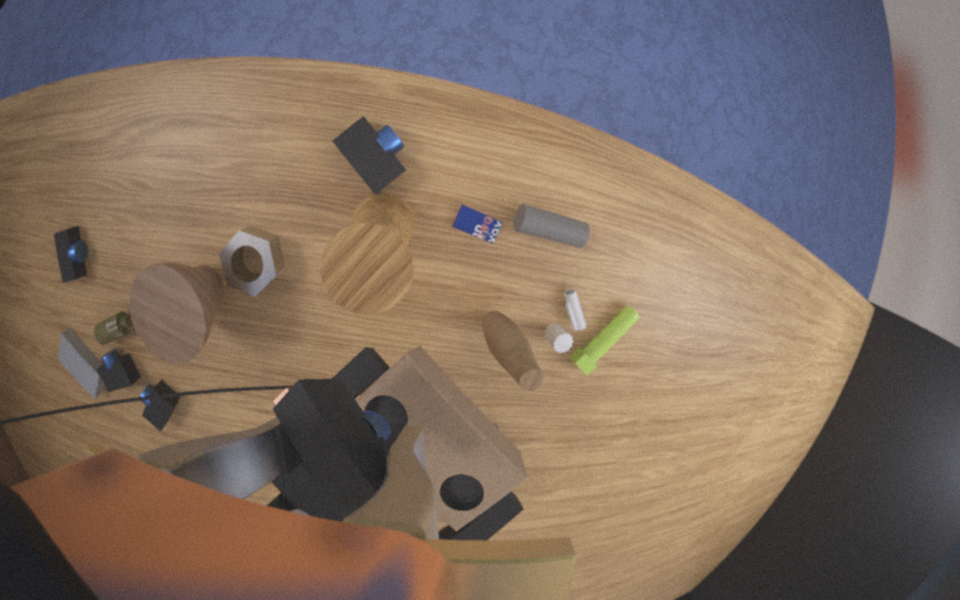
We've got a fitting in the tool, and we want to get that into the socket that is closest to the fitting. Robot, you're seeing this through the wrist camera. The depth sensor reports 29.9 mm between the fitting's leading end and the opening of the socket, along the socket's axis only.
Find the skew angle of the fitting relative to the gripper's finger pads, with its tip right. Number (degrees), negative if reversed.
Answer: +11
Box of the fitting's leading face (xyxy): [351, 411, 391, 456]
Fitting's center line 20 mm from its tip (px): (342, 444)
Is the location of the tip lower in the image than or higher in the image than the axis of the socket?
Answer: Higher
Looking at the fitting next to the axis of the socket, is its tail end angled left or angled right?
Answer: Left
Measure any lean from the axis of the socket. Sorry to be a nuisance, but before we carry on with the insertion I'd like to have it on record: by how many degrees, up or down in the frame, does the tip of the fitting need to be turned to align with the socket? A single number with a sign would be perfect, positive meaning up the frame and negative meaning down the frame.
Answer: +8°
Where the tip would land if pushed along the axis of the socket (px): (390, 413)
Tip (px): (370, 434)
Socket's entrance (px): (385, 417)
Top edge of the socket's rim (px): (384, 395)
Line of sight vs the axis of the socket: 23°
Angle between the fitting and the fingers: 15°
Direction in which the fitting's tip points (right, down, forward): [0.19, 0.16, 0.97]
